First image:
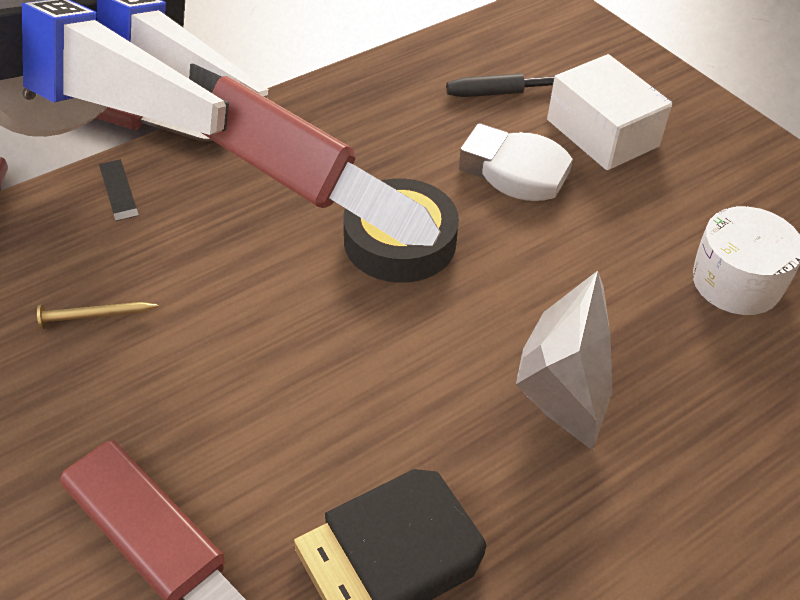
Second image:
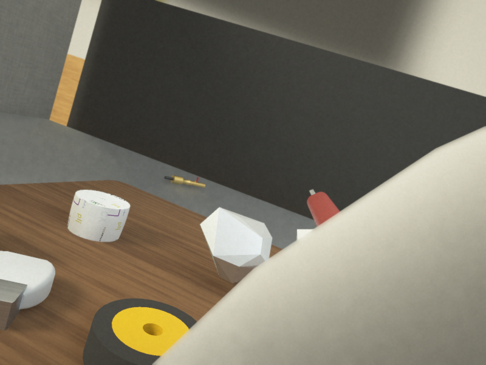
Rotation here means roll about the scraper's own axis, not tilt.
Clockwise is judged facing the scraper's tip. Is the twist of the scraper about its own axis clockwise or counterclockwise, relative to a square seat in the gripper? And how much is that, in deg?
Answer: Clockwise, 25°
